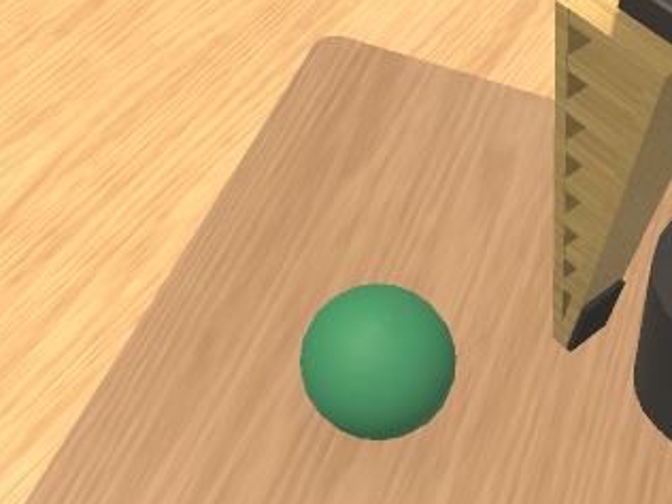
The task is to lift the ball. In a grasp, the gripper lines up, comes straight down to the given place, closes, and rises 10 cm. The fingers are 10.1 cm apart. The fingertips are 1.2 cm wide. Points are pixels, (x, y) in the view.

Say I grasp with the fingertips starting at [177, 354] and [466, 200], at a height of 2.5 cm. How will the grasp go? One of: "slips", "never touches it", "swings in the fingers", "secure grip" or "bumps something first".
never touches it
